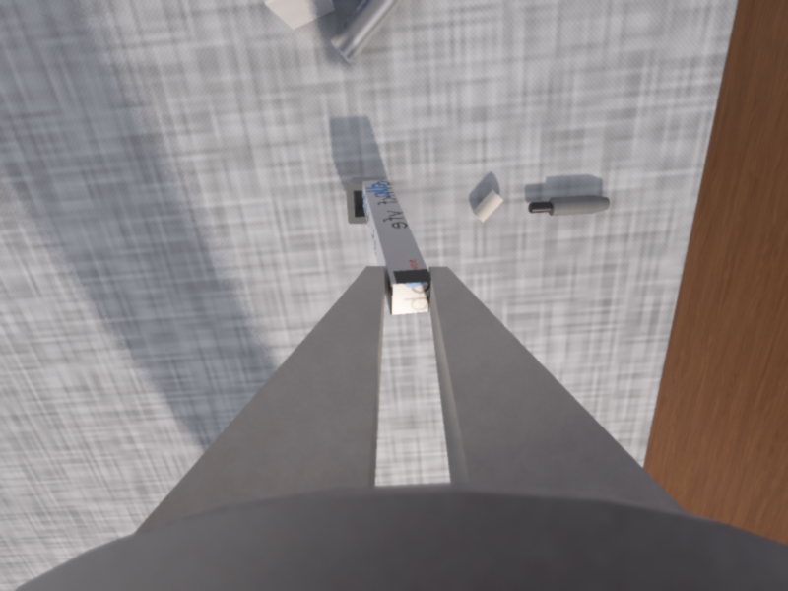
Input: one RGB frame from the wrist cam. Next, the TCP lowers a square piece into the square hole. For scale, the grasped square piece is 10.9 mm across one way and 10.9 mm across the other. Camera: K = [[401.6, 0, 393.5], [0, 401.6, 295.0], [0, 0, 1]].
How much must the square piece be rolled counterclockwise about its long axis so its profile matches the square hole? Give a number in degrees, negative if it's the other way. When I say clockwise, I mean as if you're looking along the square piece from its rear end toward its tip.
2
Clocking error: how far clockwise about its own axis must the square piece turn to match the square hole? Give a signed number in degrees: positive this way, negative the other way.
-2
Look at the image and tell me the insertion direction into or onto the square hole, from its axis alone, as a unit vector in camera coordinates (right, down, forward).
[0.01, -0.39, 0.92]
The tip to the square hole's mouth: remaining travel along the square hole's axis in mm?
Can't tell exactly from nearly end-on: about 4 to 25 mm. A look from the side would help.
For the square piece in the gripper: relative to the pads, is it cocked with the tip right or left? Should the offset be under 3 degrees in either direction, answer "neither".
left
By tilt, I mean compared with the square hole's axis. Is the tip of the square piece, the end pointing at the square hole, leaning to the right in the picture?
No
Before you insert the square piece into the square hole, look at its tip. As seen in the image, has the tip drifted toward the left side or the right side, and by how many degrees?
The left side, 10 degrees
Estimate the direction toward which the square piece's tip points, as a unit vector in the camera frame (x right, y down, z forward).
[-0.16, -0.58, 0.80]
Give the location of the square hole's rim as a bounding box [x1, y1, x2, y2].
[353, 189, 380, 217]
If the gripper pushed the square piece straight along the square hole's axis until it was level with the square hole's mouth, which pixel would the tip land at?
(378, 186)
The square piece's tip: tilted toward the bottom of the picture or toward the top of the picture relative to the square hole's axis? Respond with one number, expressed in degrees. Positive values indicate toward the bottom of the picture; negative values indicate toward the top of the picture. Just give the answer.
-13
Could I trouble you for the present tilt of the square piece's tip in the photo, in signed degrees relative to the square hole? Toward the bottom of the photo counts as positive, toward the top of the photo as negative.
-13°
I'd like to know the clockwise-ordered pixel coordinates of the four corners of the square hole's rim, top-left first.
(353, 190), (379, 189), (380, 216), (354, 217)
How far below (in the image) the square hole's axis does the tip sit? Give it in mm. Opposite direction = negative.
-8.0
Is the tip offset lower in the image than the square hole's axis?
no
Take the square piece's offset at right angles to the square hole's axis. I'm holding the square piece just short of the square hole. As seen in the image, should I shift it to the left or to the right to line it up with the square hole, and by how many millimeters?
To the left, 5.4 mm
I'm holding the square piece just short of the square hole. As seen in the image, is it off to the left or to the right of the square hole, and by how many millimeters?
To the right, 5.4 mm
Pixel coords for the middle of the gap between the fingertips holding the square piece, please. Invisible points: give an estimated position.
(406, 278)
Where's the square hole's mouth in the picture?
(367, 203)
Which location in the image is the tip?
(375, 193)
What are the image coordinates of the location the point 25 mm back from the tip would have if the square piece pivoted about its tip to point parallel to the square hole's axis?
(372, 203)
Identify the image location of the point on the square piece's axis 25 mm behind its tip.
(384, 218)
